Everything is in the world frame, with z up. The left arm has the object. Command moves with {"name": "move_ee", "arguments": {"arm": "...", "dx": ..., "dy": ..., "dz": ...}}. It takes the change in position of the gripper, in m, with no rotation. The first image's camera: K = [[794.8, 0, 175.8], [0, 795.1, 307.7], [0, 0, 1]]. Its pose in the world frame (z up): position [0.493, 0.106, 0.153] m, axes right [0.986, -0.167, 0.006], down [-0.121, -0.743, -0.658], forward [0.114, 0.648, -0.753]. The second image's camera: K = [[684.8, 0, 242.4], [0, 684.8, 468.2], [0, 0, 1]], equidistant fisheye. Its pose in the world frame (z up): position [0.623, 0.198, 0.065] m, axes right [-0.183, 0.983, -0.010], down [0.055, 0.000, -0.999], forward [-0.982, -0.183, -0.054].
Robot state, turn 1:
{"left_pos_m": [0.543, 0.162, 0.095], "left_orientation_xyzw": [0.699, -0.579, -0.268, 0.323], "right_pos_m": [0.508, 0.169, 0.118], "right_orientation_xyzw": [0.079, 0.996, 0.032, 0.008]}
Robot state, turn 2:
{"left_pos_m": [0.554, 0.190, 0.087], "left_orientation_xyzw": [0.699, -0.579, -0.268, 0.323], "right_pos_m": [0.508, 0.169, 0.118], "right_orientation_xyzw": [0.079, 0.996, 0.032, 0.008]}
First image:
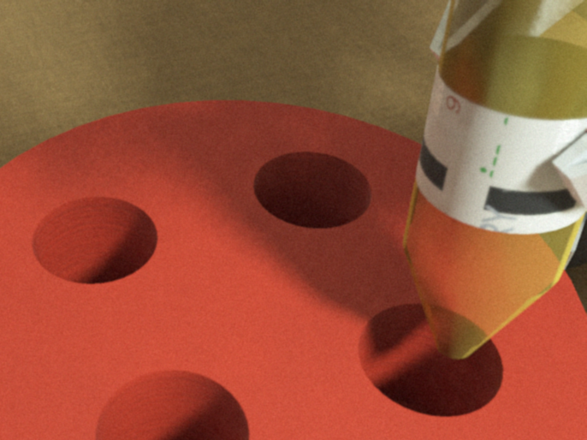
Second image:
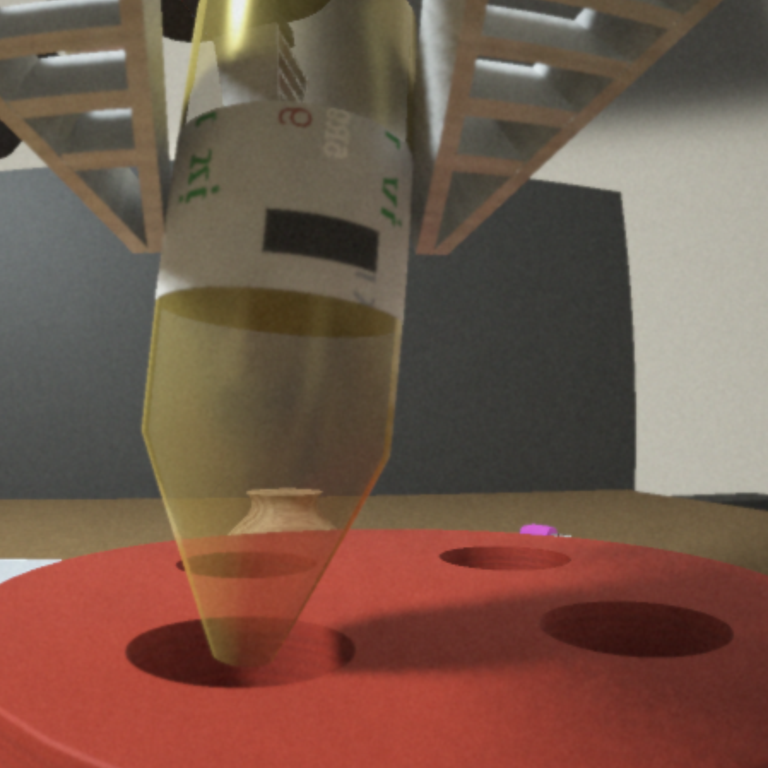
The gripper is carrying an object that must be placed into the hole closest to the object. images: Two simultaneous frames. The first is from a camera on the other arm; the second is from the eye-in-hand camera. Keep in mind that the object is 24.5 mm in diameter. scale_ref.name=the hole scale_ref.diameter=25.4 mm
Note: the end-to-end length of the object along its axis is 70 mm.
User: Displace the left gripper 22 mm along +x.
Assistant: {"name": "move_ee", "arguments": {"arm": "left", "dx": 0.022, "dy": 0.000, "dz": 0.000}}
